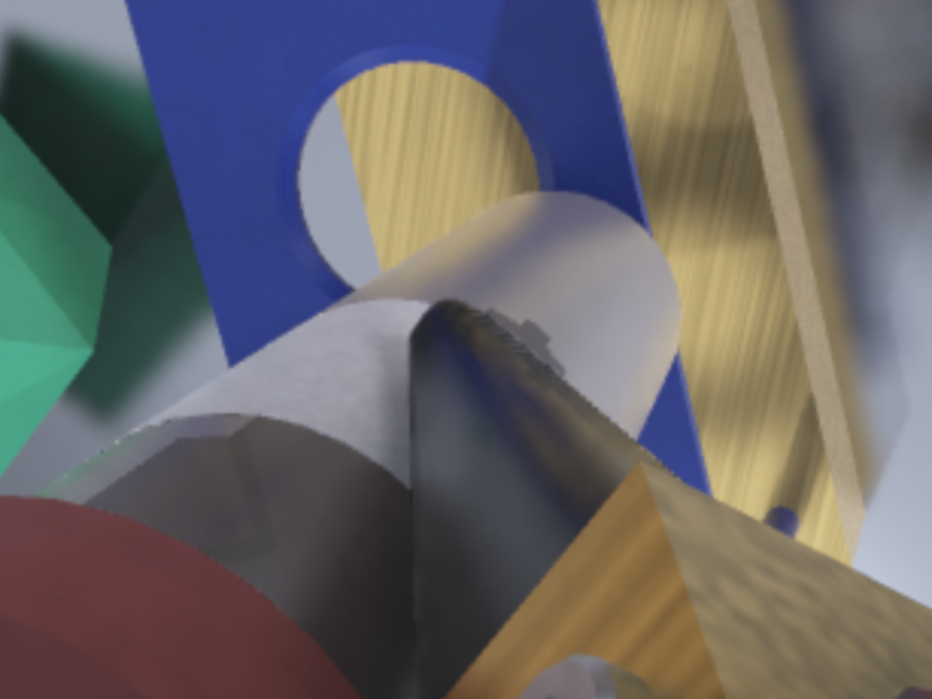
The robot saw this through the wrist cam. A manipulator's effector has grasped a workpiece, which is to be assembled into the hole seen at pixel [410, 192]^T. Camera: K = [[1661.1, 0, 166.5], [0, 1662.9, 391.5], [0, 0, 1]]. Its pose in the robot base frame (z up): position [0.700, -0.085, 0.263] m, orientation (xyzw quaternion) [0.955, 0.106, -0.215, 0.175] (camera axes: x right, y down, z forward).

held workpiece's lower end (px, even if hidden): (551, 315)
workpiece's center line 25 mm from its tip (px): (509, 362)
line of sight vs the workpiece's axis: 14°
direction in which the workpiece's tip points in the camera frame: [0.37, -0.22, 0.90]
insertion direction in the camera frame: [0.45, -0.29, 0.85]
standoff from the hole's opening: 1.5 mm
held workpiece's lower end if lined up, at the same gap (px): (405, 194)
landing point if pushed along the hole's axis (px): (554, 311)

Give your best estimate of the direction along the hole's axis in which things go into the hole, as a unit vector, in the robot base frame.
[0.00, 0.00, -1.00]

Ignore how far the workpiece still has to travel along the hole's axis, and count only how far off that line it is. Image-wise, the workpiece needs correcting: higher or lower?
Higher

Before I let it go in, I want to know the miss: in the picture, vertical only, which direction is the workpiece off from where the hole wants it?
Down

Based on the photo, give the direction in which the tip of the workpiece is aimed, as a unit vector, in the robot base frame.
[-0.07, -0.09, -0.99]

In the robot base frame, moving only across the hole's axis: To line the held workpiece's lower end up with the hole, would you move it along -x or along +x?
-x

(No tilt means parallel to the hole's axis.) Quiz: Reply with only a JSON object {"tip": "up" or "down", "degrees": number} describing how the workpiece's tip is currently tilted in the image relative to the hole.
{"tip": "down", "degrees": 4}

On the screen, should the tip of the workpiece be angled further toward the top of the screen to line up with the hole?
Yes
